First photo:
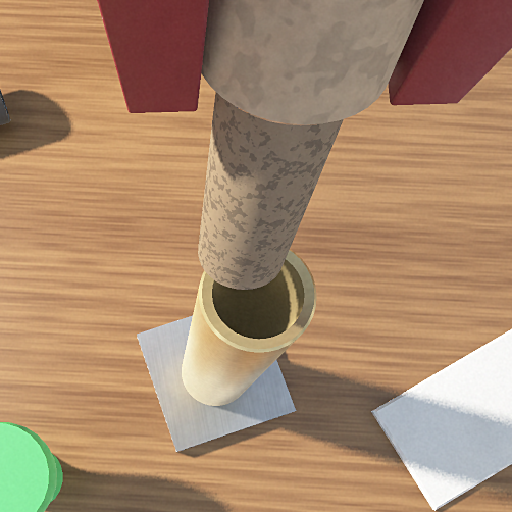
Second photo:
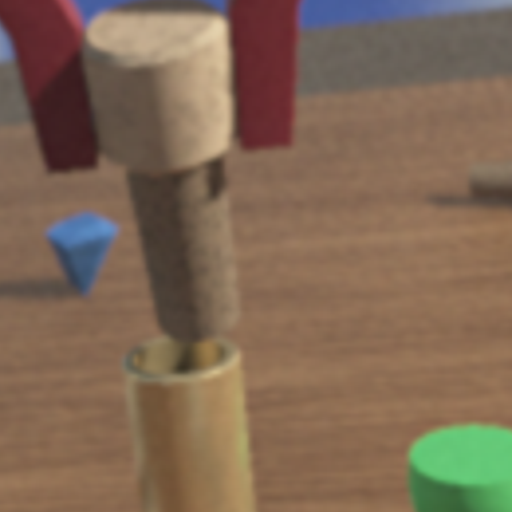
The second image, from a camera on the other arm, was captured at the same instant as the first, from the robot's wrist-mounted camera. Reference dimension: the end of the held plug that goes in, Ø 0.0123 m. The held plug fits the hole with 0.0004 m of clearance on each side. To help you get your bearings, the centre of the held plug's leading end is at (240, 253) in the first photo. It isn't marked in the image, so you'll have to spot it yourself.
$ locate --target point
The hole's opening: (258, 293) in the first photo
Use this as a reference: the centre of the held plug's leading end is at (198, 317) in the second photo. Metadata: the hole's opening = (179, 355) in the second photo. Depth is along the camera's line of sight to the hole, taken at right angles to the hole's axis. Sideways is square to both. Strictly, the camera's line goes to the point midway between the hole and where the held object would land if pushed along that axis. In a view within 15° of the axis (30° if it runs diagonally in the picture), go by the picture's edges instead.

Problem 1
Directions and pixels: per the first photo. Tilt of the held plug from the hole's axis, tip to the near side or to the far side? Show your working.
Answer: Tip at (240, 253)
30 mm back along its center line: (297, 34)
If it were straight, that would be at (292, 115)
The difference has a component of 86.5 px to the far side
At about 11.04 px/mm, that's 86.5 / 11.04 = 7.8 mm
Its back end leans asin(7.8 / 30) = 15° that way, so its tip points to the near side
Answer: near side
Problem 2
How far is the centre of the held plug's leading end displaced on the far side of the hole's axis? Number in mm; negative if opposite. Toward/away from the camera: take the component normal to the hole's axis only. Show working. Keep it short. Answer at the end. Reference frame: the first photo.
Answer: The first photo: tip at (240, 253), hole at (258, 293)
The second photo: tip at (198, 317), hole at (179, 355)
Let g be the gap along the axis, d the offset away from the first photo's camera, and s the offset to the right in the first photo
s ≈ -4.4 mm
In the first photo it looks 3.6 mm out along the axis: 0.34 g + 0.94 d + 0.07 s = 3.6
In the second photo it looks 4.9 mm out along the axis: 0.92 g - 0.34 d + 0.18 s = 4.9
Solving: g = 6.8 mm, d = 1.7 mm
Answer: 1.7
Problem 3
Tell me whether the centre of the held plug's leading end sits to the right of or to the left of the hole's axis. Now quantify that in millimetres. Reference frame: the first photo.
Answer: left, 4.4 mm
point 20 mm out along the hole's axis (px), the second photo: (164, 219)
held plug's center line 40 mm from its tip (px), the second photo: (155, 47)
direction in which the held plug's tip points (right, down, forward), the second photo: [0.16, 0.77, 0.62]
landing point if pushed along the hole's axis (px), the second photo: (203, 362)
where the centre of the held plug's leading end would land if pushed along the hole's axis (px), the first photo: (234, 271)
